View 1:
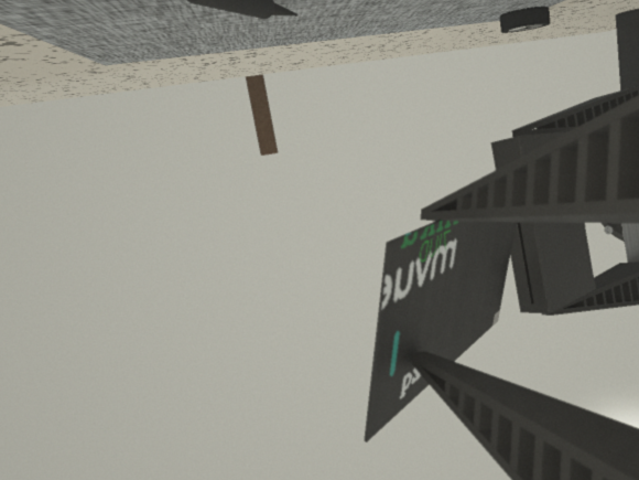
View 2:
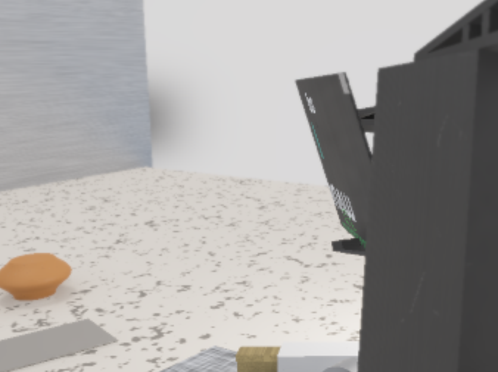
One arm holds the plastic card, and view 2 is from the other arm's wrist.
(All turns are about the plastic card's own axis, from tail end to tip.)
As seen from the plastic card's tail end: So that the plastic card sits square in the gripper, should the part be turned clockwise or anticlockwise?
anticlockwise
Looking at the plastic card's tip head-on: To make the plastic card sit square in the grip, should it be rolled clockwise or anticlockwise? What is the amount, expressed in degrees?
clockwise, 13°
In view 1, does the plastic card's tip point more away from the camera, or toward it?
away
